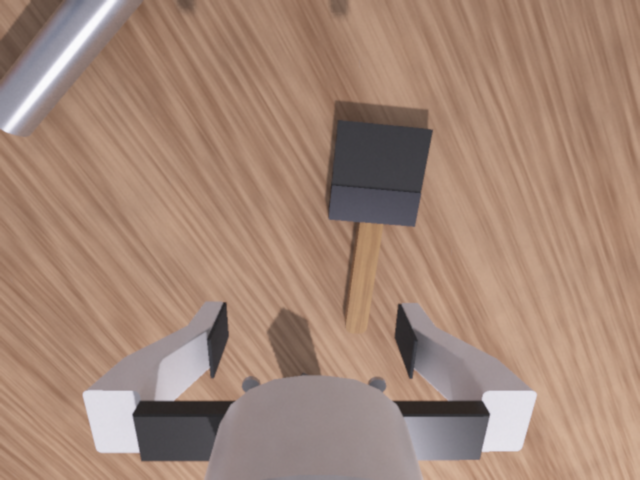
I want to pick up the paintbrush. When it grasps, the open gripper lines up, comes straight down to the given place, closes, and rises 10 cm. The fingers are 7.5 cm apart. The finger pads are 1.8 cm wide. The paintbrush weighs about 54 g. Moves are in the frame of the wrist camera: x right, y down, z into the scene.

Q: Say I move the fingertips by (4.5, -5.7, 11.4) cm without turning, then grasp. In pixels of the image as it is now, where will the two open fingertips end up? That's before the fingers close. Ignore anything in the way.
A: (325, 211) and (423, 212)

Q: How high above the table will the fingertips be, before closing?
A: 0.8 cm

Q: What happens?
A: It's held firmly, and lifts cleanly.
